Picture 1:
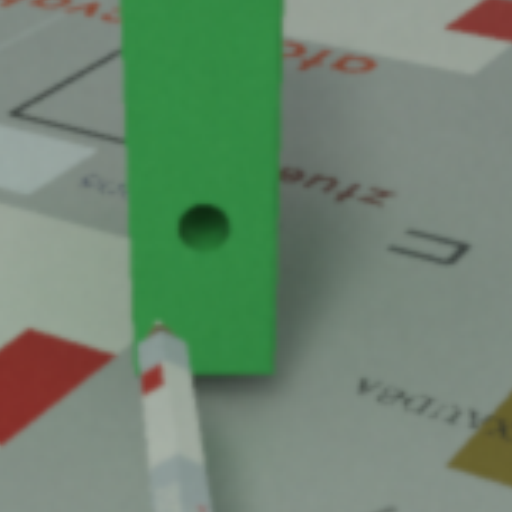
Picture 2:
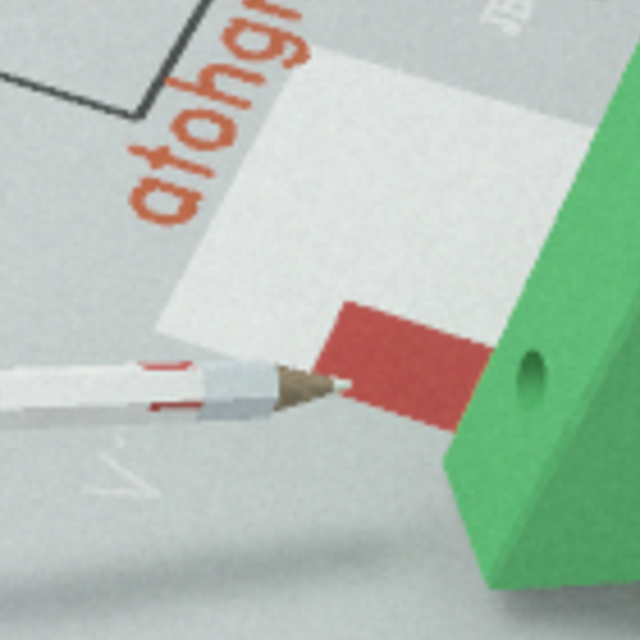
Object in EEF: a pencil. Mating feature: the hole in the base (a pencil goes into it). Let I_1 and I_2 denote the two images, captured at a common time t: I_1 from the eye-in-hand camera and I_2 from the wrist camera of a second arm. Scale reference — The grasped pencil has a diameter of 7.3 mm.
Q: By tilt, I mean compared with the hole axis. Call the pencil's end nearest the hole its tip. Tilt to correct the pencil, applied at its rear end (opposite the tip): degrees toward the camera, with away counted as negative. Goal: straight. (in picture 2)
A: -7°

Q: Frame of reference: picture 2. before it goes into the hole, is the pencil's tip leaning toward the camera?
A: no

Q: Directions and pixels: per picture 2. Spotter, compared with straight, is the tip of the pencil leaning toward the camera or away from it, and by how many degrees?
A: Away from the camera, 7°

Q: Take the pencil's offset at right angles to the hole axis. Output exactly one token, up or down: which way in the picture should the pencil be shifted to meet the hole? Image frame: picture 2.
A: down

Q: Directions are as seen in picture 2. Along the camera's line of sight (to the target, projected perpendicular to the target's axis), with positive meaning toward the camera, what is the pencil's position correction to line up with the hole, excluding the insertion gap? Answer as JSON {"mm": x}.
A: {"mm": 8}

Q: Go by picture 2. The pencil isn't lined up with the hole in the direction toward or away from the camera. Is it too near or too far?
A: Too far

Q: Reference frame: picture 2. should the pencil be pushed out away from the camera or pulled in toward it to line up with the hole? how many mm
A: pulled in toward the camera, 8 mm
